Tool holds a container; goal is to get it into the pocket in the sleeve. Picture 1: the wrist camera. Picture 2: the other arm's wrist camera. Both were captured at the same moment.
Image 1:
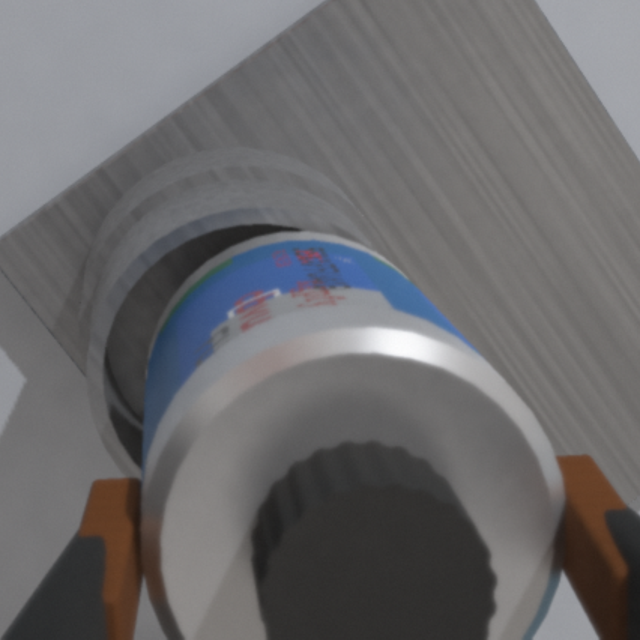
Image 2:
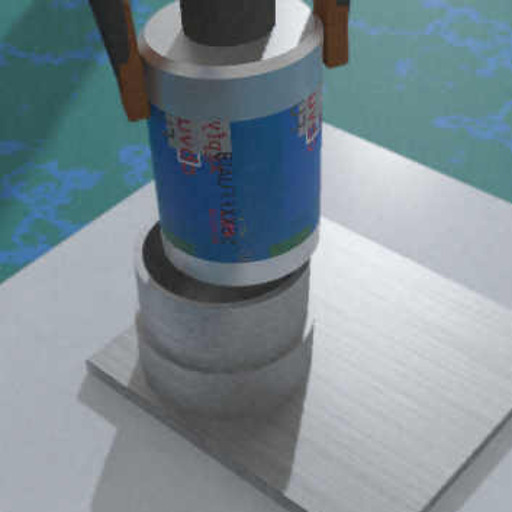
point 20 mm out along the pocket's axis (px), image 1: [270, 422]
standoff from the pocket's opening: 1 mm
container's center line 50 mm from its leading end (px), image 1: [342, 500]
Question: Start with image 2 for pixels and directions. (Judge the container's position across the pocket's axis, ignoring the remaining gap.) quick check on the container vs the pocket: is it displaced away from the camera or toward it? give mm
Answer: away from the camera, 1 mm
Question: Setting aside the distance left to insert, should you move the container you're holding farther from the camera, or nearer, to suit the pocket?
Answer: Nearer
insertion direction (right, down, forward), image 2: [0.06, 0.66, 0.75]
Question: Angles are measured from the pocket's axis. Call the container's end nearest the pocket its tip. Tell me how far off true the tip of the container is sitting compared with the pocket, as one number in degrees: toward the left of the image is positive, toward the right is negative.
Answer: -1.8°
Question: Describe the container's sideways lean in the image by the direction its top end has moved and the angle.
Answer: Left, 1.8°
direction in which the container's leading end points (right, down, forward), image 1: [-0.06, -0.15, 0.99]
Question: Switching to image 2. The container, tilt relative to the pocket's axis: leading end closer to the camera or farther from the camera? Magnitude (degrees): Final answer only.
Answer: closer, 2.9°
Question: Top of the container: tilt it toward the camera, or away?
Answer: Toward
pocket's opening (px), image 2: [221, 247]
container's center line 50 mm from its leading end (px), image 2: [231, 73]
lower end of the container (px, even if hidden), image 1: [295, 376]
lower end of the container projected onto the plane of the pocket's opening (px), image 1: [293, 373]
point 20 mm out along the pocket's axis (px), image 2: [219, 189]
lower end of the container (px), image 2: [241, 241]
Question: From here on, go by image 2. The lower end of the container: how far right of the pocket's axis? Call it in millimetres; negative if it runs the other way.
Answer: 5
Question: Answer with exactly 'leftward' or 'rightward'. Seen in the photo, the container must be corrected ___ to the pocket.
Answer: leftward
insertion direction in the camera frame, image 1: [-0.08, -0.20, 0.98]
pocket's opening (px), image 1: [256, 373]
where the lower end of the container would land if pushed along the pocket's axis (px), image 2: [241, 244]
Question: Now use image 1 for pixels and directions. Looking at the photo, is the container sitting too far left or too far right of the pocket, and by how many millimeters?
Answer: Too far right, 5 mm
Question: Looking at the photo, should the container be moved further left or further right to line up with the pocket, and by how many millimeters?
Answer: Further left, 5 mm
